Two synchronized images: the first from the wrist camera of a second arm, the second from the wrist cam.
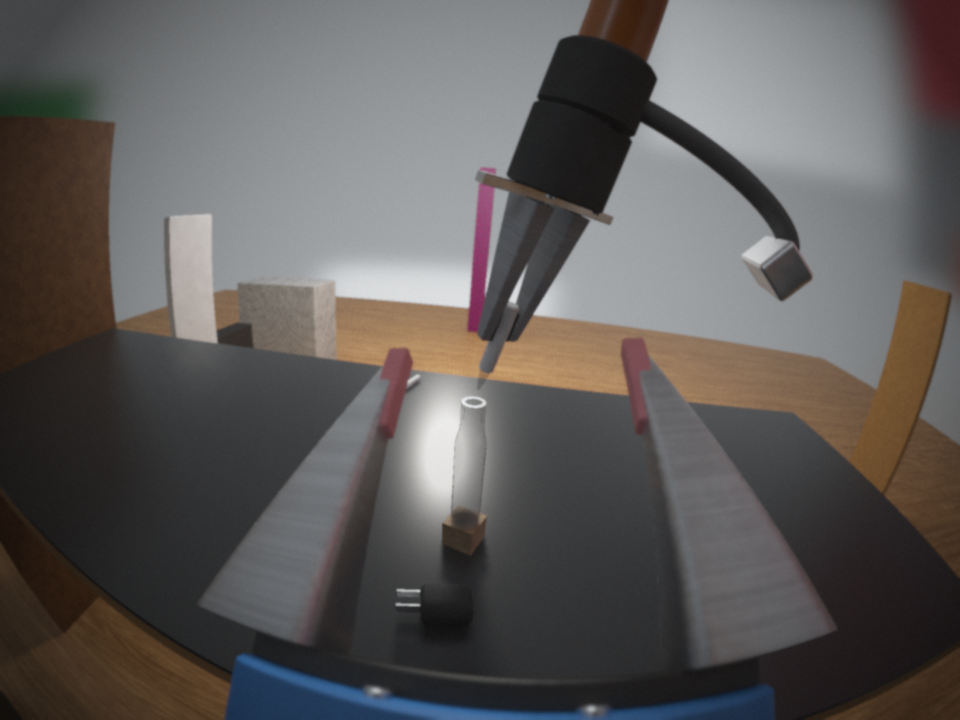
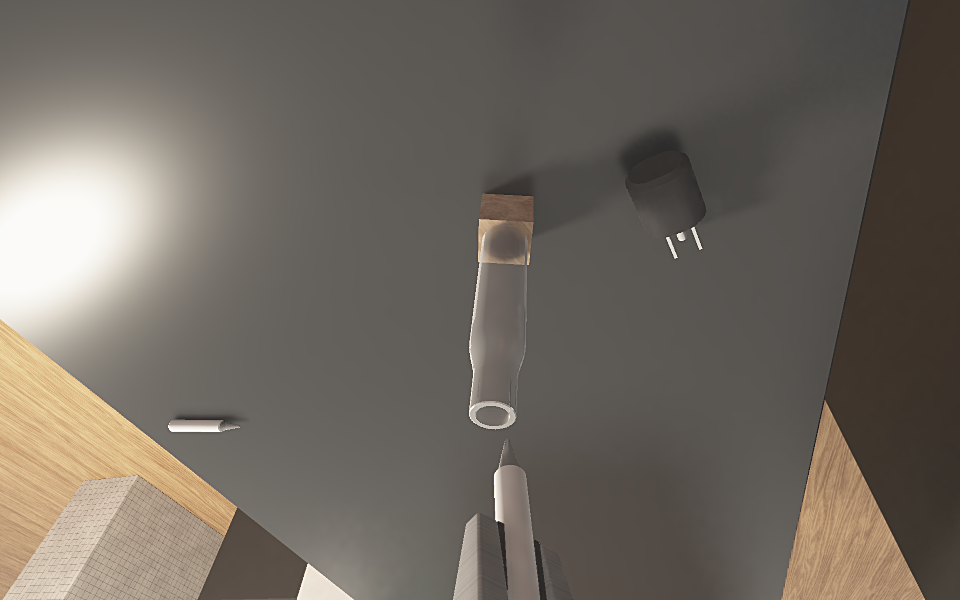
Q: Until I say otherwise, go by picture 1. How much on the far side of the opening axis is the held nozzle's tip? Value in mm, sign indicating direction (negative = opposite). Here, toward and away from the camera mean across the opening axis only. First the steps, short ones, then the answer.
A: Picture 1: tip at [477, 389], opening at [473, 402]
Picture 2: tip at [507, 440], opening at [492, 416]
Let g be the gap along the axis, d the offset away from picture 1's camera, and s the offset to the right in picture 1
s ≈ 2.1 mm
In picture 1 it looks 8.7 mm out along the axis: 0.91 g + 0.42 d = 8.7
In picture 2 it looks 5.7 mm across the axis (right is positive): -0.91 d - 0.42 s = 5.7
Solving: g = 12.9 mm, d = -7.2 mm
Answer: -7.2
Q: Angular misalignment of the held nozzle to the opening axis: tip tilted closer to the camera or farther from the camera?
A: Farther
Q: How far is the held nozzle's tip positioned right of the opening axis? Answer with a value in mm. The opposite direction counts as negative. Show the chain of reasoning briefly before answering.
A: Tip at [477, 389], opening at [473, 402]
Gap along the axis ≈ 12.9 mm
Pushed straight in, it lands at [476, 406]
Its miss has a component of 3.0 px right
Scale that way ≈ 1.44 px/mm
Offset = 3.0 / 1.44 = 2.1 mm
Answer: 2.1
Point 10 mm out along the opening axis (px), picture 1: [474, 388]
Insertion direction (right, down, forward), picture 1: [-0.09, 0.94, 0.32]
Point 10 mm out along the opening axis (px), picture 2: [490, 439]
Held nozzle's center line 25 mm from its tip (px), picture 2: [511, 495]
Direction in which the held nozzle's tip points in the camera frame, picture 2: [0.00, -0.43, 0.90]
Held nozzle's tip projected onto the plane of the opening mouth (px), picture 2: [508, 409]
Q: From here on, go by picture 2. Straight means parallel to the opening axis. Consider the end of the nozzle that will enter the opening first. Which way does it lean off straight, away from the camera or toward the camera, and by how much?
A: Away from the camera, 18°
